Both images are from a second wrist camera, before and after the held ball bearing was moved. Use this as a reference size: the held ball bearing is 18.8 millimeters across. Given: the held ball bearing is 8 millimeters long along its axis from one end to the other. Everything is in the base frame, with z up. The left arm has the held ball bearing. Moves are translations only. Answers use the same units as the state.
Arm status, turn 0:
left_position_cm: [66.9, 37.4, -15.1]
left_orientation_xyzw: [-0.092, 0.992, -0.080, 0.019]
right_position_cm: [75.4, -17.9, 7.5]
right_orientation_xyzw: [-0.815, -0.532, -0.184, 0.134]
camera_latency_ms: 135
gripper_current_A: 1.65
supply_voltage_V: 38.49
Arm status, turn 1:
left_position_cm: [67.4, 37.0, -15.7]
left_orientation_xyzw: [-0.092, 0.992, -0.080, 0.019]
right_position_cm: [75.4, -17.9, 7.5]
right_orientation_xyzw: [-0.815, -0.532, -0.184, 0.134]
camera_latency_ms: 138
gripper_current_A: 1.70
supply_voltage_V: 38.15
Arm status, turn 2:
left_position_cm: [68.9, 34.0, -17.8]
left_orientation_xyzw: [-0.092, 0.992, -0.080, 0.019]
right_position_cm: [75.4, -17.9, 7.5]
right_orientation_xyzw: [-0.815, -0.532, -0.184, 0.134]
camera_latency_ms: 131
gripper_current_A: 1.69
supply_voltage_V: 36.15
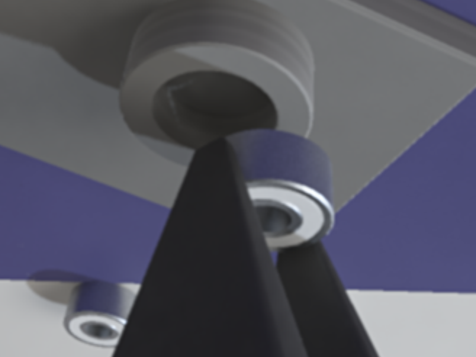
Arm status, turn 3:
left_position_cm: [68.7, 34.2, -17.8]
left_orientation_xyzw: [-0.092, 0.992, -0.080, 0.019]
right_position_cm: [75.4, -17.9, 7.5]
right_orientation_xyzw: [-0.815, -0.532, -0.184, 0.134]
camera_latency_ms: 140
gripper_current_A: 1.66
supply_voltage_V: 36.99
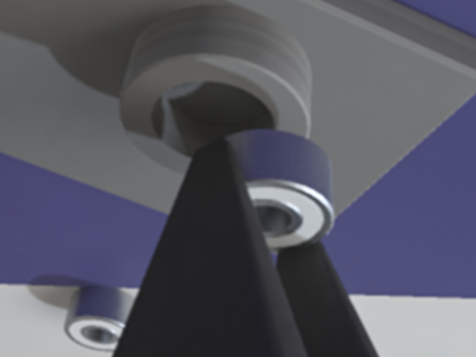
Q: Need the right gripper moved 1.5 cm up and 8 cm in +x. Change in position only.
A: [8.0, 0.0, 1.5]
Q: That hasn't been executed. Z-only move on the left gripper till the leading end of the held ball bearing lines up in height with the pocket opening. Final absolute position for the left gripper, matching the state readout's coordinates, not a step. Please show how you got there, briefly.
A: Now at [68.7, 34.2, -17.8]
Move by [0.0, 0.0, -0.7]
x: 68.7 + 0.0 = 68.7
y: 34.2 + 0.0 = 34.2
z: -17.8 - 0.7 = -18.5
So: [68.7, 34.2, -18.5]
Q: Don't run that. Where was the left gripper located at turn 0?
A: [66.9, 37.4, -15.1]
